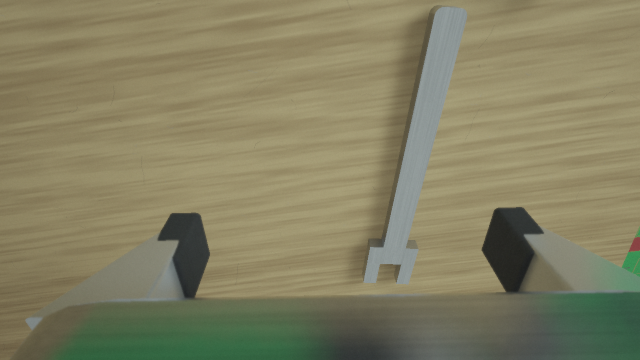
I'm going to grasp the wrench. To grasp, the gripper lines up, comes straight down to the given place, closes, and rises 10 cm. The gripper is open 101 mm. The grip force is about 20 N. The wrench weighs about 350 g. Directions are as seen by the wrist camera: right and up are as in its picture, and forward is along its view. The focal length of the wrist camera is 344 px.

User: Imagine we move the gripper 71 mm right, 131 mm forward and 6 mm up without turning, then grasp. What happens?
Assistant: It's held firmly, and lifts cleanly.

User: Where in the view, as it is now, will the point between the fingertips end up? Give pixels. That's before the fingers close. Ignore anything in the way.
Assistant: (428, 197)
